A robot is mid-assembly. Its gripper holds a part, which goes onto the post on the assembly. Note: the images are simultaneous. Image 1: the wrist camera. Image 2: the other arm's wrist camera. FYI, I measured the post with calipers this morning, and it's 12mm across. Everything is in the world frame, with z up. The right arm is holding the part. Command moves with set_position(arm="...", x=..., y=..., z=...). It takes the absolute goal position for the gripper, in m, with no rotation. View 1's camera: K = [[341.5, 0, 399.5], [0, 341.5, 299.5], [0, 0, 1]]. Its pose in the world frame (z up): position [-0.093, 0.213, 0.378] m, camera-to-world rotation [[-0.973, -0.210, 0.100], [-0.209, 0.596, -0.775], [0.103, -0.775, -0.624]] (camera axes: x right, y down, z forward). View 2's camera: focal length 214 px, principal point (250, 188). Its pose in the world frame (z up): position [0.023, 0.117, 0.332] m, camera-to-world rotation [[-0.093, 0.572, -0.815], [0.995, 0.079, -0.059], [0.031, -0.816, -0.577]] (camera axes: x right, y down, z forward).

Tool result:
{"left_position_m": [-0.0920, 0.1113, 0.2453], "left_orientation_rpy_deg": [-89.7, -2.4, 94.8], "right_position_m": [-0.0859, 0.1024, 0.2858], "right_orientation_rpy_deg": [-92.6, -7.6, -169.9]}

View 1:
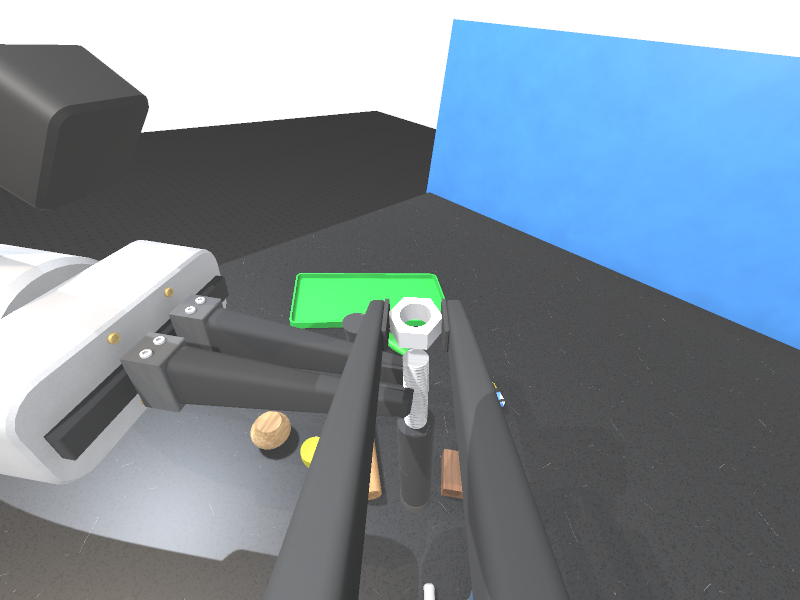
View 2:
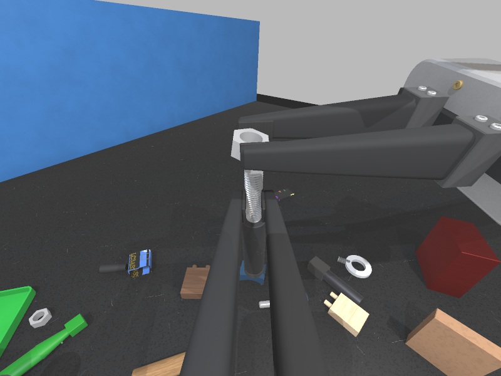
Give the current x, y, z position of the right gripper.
[-0.0859, 0.1024, 0.2858]
